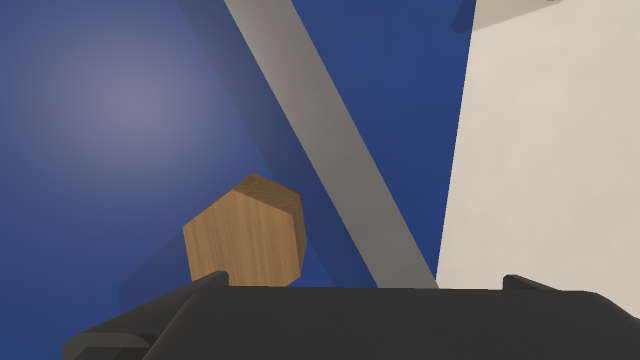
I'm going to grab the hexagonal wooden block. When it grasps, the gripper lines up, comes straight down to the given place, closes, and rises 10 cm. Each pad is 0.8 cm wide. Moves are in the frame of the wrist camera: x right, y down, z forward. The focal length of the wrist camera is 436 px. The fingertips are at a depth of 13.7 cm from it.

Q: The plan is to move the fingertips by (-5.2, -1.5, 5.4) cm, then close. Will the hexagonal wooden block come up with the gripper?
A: Yes.

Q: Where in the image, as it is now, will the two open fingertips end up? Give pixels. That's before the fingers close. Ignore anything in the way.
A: (136, 218) and (331, 220)

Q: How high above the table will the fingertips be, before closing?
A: 2.1 cm

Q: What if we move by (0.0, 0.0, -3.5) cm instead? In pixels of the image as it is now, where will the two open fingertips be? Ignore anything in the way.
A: (199, 315) and (567, 321)

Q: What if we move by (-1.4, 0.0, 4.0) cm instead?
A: (215, 258) and (426, 261)

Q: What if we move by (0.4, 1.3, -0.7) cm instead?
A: (236, 330) and (525, 335)

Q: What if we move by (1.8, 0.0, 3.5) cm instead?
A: (291, 261) and (510, 263)

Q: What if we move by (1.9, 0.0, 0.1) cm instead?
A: (290, 280) and (563, 284)

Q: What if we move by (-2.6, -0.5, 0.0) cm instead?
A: (147, 265) and (418, 268)

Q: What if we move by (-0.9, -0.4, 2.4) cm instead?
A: (219, 254) and (451, 256)

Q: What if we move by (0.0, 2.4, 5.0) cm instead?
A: (253, 310) and (453, 313)
